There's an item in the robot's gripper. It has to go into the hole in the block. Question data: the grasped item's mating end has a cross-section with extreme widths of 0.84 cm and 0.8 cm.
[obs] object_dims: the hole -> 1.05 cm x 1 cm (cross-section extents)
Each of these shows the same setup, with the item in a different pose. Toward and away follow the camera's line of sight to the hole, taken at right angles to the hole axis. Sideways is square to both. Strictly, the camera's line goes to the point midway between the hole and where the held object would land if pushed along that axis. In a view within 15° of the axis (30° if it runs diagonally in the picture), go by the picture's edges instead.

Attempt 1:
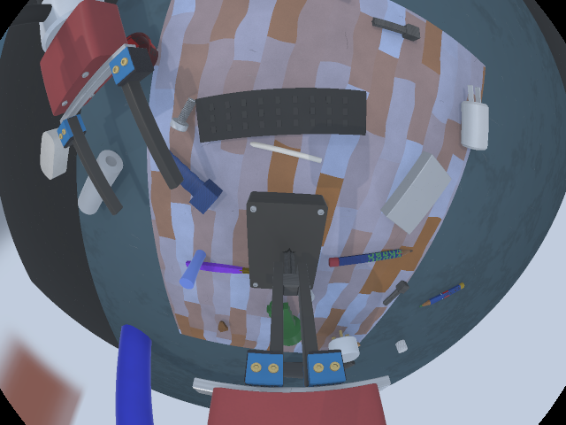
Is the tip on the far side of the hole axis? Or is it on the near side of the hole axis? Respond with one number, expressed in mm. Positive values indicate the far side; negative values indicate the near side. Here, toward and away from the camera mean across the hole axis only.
0.0
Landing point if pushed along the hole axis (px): [289, 253]

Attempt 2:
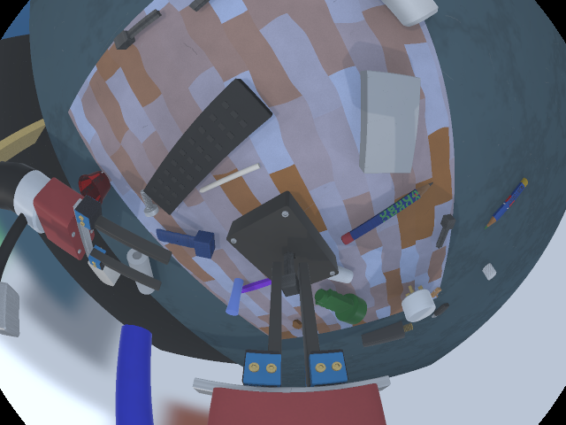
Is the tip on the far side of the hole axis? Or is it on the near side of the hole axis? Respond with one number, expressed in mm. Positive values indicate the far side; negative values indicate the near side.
-4.1
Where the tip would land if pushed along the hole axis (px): [289, 253]

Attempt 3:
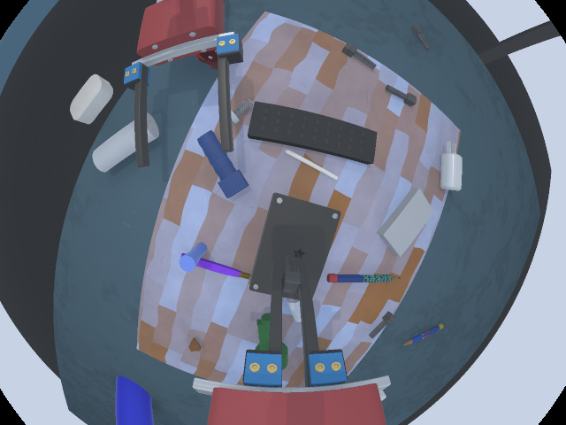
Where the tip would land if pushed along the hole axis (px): [289, 254]

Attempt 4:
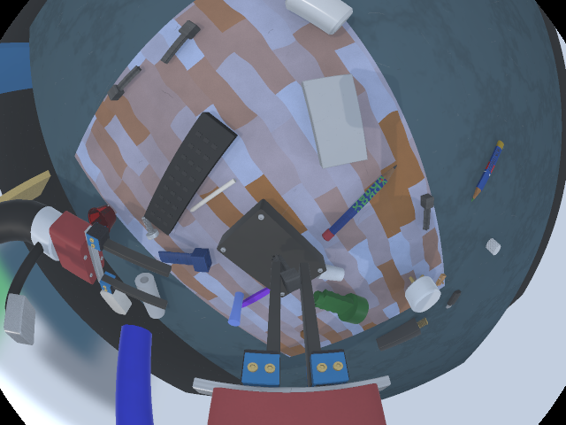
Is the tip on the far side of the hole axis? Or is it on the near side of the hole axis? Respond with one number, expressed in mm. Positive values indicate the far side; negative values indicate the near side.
-12.2
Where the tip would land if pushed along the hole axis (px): [277, 248]

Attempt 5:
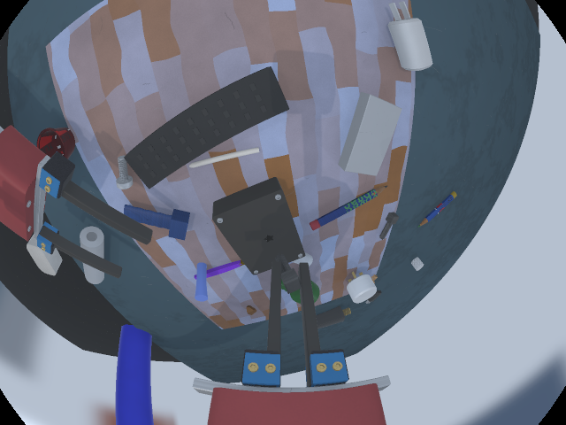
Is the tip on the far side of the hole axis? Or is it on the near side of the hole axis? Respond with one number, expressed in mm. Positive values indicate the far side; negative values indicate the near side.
0.7
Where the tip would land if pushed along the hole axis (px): [273, 238]
